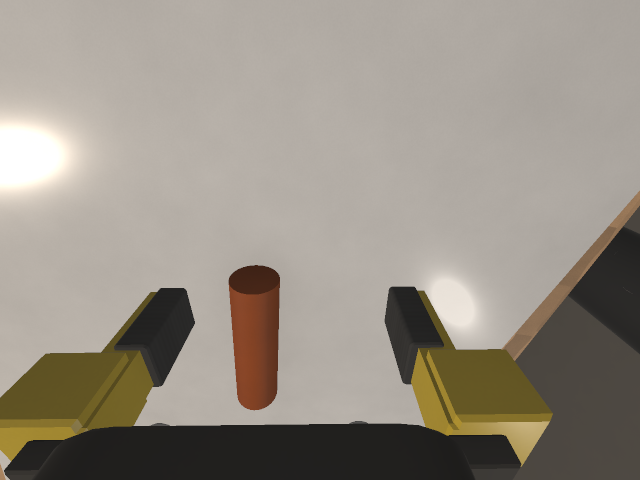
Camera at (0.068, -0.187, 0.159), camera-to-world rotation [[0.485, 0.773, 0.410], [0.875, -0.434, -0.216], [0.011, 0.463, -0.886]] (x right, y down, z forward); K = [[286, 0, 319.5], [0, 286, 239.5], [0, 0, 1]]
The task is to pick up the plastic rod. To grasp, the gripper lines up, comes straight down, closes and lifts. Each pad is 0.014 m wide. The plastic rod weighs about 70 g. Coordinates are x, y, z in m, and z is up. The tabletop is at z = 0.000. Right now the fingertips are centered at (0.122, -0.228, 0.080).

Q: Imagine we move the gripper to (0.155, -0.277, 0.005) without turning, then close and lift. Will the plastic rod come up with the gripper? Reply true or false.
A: true
